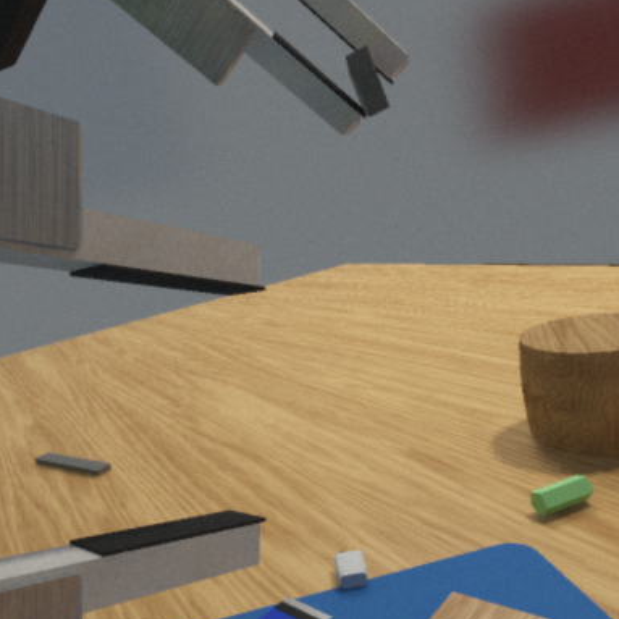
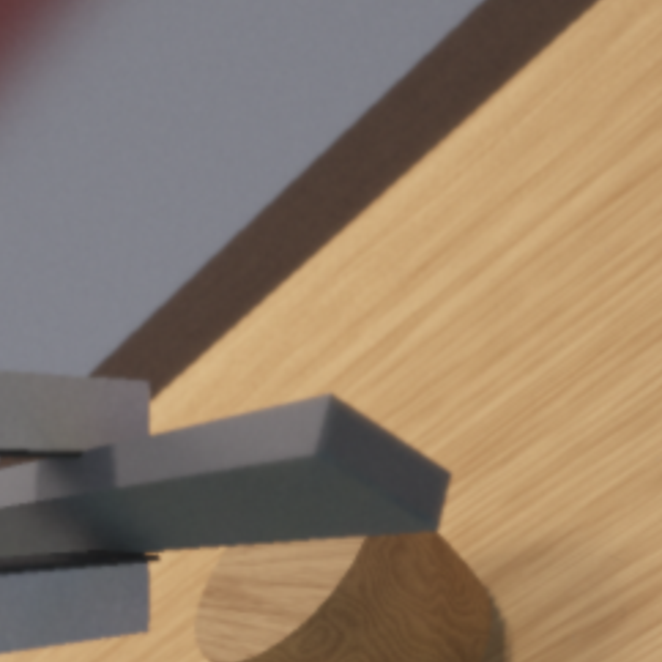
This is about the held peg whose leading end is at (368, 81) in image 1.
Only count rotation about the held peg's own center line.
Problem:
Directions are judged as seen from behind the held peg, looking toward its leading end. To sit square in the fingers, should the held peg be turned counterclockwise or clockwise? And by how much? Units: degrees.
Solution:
Clockwise, 26 deg

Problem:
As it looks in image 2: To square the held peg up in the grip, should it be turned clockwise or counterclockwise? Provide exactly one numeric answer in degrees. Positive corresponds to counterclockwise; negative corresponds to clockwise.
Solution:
26

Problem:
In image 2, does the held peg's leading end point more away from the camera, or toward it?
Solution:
Toward
